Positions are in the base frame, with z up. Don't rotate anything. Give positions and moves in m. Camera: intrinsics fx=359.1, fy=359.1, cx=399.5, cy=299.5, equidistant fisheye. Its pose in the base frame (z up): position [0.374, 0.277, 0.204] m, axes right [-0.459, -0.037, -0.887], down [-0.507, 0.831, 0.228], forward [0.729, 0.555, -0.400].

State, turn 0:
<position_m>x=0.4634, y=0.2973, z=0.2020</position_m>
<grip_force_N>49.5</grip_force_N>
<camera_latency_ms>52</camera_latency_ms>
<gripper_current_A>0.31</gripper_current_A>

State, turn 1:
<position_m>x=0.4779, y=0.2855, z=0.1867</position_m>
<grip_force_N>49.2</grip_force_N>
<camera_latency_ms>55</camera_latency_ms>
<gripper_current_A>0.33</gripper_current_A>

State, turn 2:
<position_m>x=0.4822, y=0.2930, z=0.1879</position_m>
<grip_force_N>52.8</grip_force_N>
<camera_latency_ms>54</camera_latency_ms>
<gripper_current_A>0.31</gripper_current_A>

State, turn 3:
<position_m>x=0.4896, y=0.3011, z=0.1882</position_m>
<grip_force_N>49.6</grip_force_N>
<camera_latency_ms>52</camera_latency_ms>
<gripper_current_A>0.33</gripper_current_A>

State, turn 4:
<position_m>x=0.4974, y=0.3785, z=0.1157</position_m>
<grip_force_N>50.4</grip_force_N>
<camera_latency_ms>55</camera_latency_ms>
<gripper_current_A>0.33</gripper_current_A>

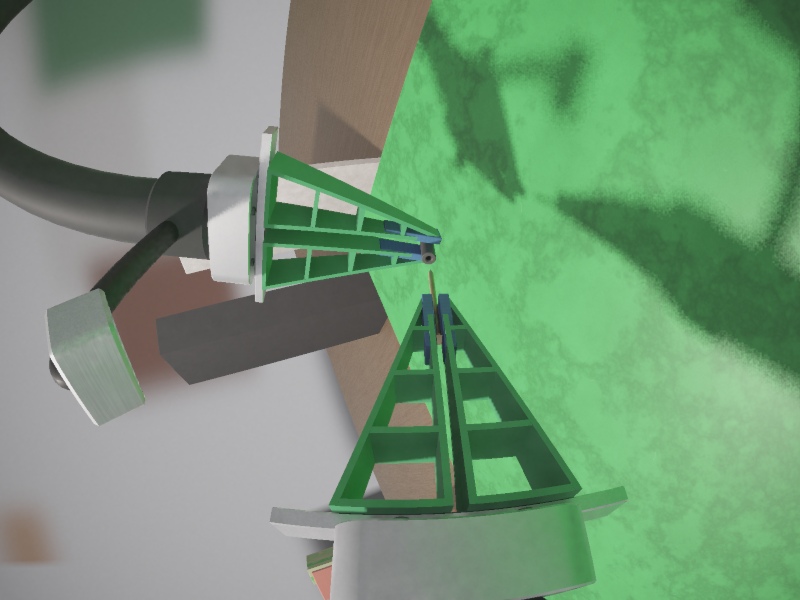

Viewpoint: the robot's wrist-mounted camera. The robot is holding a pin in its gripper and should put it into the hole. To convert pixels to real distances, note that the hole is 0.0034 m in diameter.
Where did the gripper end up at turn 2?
x=0.4822, y=0.2930, z=0.1879
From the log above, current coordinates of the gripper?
x=0.4974, y=0.3785, z=0.1157
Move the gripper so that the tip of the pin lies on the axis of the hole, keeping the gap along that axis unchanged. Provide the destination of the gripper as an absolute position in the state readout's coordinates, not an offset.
x=0.4974, y=0.3785, z=0.1157
